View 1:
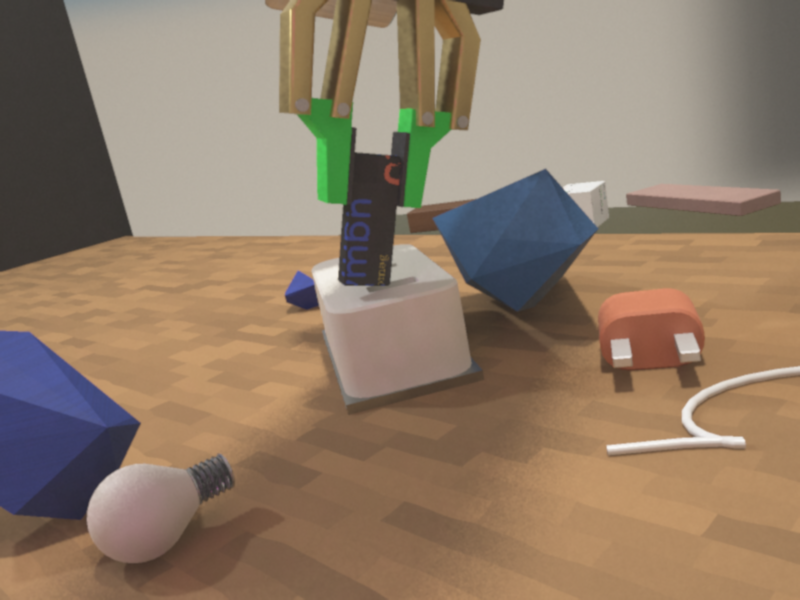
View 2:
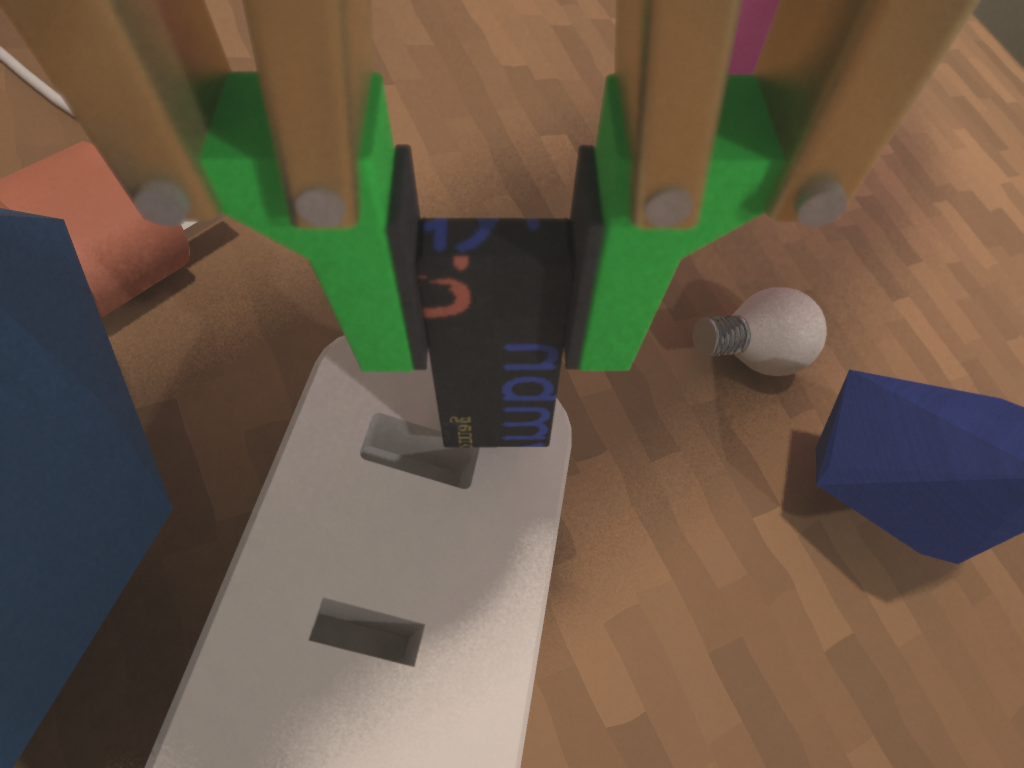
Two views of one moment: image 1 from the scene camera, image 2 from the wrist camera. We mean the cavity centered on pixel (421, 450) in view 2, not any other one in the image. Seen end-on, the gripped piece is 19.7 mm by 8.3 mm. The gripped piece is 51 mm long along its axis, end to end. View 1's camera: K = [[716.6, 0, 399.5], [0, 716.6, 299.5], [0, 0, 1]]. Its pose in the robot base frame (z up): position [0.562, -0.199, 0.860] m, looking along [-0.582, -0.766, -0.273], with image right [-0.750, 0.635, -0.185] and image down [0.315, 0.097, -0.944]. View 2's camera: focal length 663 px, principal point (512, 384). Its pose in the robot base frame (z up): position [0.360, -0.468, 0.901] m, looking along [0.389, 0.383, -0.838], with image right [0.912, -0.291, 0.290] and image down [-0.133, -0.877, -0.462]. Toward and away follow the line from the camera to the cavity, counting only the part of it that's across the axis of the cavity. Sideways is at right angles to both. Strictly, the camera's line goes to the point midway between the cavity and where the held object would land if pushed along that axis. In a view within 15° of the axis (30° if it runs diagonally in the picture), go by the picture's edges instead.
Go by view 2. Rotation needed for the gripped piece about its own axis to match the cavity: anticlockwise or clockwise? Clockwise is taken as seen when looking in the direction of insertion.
clockwise
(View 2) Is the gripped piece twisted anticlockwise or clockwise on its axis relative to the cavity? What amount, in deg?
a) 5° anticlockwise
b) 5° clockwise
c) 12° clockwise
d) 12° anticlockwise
d
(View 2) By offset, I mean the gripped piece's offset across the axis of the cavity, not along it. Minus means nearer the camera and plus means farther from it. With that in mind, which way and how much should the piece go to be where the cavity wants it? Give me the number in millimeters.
-9 mm
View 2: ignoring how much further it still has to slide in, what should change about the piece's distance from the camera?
make it closer
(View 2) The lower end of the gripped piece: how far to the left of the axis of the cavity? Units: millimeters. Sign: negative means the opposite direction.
-10
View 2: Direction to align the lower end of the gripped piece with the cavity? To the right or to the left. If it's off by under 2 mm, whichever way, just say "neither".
left
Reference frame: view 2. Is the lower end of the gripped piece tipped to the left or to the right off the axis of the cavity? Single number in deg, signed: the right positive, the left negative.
16
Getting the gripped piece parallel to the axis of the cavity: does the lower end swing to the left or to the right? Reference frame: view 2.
left
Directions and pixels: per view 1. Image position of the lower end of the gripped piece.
(363, 284)
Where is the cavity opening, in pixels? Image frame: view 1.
(392, 284)
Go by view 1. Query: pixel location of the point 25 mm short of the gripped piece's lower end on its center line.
(368, 221)
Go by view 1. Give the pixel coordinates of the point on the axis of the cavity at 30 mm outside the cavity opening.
(378, 212)
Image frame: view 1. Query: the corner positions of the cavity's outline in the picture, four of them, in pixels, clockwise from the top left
(365, 287), (414, 276), (419, 280), (369, 292)
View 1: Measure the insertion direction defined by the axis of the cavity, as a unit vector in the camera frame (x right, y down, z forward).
[0.19, 0.94, 0.27]
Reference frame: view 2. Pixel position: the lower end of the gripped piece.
(496, 429)
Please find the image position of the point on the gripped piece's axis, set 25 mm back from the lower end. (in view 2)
(496, 355)
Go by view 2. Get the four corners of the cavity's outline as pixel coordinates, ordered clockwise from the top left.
(374, 410), (480, 444), (469, 491), (357, 457)
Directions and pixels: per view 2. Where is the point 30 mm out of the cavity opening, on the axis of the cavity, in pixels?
(457, 374)
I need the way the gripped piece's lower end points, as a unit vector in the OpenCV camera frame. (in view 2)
[-0.02, 0.52, 0.85]
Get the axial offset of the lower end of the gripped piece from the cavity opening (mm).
4
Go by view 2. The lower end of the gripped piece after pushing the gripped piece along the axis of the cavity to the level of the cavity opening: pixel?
(490, 438)
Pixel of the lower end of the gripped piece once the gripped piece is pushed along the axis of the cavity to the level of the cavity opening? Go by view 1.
(365, 294)
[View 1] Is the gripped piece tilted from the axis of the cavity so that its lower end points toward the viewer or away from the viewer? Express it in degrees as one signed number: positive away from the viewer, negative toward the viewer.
-2
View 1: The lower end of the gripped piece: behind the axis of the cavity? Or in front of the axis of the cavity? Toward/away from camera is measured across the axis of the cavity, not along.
in front
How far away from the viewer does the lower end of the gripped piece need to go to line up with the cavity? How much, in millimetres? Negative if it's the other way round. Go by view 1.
8
